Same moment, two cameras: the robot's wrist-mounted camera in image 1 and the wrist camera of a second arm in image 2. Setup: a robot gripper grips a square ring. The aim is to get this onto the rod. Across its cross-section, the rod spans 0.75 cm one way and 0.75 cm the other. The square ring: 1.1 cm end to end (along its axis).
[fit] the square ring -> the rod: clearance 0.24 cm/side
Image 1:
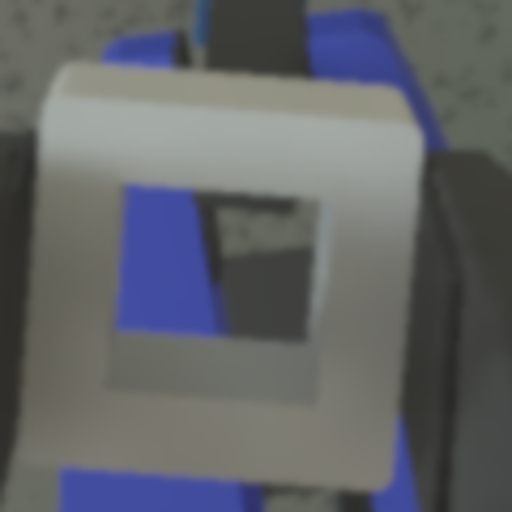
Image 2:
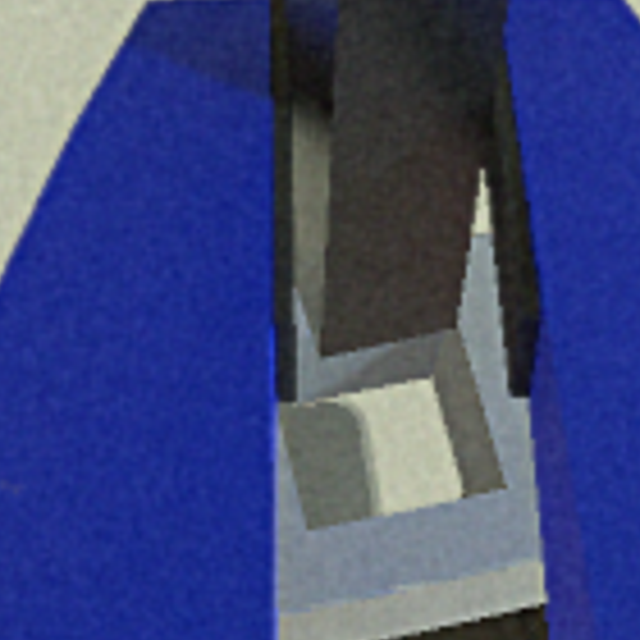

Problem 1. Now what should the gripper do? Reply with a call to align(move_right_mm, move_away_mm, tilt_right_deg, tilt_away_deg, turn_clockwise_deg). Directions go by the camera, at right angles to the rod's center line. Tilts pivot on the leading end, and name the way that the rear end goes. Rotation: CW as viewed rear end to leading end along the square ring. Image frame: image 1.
align(1.8, 0.3, -1, 8, 2)
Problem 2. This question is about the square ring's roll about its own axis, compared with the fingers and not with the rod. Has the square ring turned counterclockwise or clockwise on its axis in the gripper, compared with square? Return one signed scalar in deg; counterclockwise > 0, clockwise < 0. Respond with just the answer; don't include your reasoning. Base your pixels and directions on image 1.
-2.3
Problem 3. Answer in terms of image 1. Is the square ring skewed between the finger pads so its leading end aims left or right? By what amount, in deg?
Left, 0.5°
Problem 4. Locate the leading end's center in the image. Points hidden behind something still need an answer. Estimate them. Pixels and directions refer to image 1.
(219, 242)
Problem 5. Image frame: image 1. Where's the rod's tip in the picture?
(248, 161)
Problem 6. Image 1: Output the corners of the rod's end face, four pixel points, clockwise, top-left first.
(201, 105), (307, 117), (295, 216), (190, 205)
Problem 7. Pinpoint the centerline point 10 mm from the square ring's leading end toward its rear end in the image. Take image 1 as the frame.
(218, 288)
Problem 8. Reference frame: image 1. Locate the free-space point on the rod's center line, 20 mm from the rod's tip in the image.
(246, 279)
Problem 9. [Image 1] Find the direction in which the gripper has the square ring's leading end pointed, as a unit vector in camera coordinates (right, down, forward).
[0.01, -0.10, 0.99]
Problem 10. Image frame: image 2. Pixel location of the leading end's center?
(382, 416)
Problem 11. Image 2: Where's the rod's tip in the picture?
(368, 285)
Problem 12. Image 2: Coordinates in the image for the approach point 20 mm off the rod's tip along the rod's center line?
(351, 461)
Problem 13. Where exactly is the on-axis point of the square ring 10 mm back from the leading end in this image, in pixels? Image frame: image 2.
(367, 472)
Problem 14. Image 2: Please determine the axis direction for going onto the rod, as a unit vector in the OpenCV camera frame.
[-0.02, -0.64, -0.77]
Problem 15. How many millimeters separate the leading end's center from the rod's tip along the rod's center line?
15.3 mm
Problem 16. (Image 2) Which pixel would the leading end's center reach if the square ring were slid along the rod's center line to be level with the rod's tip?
(399, 275)
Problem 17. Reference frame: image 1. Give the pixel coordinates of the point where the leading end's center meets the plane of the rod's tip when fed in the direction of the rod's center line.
(223, 156)
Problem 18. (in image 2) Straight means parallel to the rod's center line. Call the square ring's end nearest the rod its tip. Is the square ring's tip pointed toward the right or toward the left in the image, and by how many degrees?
Toward the right, 3.1°
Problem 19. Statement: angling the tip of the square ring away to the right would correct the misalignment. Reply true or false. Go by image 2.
false
